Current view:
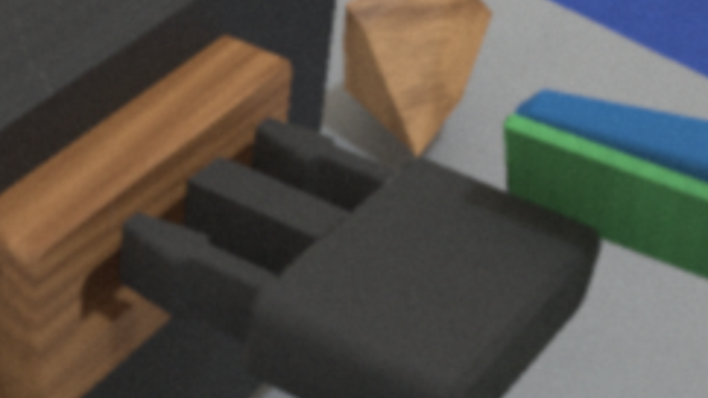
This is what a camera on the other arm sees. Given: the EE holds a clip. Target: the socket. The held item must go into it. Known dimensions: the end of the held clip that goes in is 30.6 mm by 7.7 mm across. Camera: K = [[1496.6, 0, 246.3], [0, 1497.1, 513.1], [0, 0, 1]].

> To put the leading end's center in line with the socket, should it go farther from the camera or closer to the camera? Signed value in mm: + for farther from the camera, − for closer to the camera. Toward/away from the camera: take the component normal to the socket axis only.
0
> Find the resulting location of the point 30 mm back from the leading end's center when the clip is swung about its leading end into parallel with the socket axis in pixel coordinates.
(445, 308)
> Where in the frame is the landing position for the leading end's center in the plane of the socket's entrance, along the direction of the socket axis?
(191, 194)
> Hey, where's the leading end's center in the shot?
(197, 197)
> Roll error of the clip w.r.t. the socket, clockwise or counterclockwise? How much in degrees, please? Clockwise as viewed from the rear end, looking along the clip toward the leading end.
clockwise, 2°
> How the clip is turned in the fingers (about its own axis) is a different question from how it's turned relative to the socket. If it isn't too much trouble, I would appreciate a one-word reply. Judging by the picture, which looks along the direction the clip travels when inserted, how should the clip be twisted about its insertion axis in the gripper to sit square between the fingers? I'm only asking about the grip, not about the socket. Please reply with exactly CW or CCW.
CCW
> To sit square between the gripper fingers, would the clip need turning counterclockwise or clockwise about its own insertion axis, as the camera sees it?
Counterclockwise
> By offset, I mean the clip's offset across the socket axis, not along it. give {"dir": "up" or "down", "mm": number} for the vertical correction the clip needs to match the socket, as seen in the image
{"dir": "down", "mm": 5}
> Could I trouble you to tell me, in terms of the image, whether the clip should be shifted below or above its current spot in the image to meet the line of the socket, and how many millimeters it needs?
Below, 5 mm
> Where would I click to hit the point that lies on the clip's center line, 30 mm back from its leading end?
(444, 308)
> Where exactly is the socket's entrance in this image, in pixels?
(172, 239)
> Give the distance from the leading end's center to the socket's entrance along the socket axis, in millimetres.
1 mm
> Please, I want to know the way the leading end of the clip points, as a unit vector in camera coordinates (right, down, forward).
[-0.83, -0.44, 0.33]
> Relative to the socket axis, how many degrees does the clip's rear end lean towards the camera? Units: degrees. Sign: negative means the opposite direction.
0
